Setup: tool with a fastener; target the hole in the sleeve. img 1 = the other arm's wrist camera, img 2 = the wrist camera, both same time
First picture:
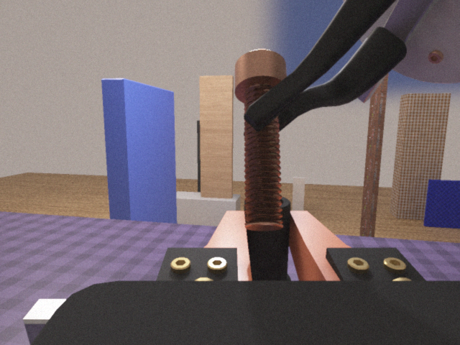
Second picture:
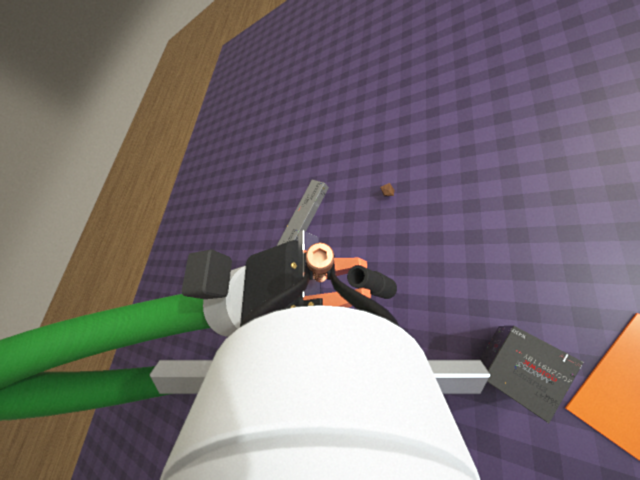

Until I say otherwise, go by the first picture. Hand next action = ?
Tilt the fastener's tail end 3 degrees right and 34 degrees toward the camera, pivoting on its leading end. Move the fastener 0.8 mm right and 28.9 mm away from the camera. Then guide it straight in.
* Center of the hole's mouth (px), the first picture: (267, 200)
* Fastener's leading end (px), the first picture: (263, 228)
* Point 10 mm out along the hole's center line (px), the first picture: (268, 172)
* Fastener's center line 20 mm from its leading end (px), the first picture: (262, 155)
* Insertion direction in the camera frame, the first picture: [0.00, 0.97, 0.25]
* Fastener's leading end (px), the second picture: (320, 275)
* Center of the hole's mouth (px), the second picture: (357, 276)
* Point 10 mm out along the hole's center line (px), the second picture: (350, 273)
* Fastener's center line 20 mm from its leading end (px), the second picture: (320, 269)
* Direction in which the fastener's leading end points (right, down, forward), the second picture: [0.00, 0.37, 0.93]
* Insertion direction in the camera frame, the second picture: [0.55, 0.30, 0.78]
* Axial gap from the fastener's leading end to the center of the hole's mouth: 2.7 mm
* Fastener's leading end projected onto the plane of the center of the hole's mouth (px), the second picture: (321, 276)
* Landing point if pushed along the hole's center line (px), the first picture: (263, 237)
